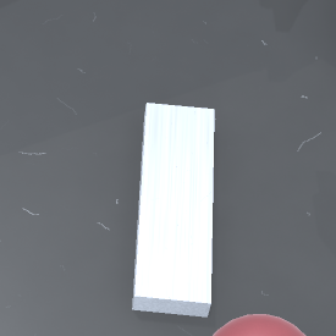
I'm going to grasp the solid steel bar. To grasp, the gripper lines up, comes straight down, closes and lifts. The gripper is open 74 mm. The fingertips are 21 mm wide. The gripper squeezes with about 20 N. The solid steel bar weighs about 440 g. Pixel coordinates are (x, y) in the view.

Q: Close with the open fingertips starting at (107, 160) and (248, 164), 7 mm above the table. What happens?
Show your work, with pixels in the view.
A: Way in: clear.
The fingers overlap it by 5 mm from their tips.
Width at the pads: 37 mm
Once gripped, the pads press on it about 5° from head-on.
Weight: about 440 g
Center of mass: (175, 204), 27 mm horizontally from the middle of where it's gripped
The pads can hold that.
Answer: It's held firmly, and lifts cleanly.
